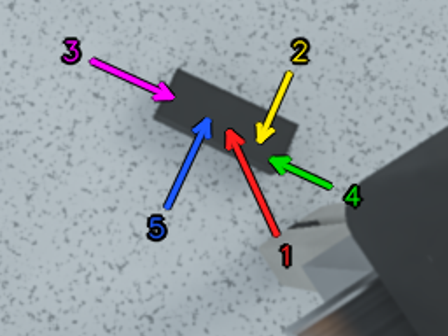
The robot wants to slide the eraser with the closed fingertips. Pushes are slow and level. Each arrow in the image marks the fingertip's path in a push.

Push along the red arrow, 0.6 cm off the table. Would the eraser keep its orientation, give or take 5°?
No.
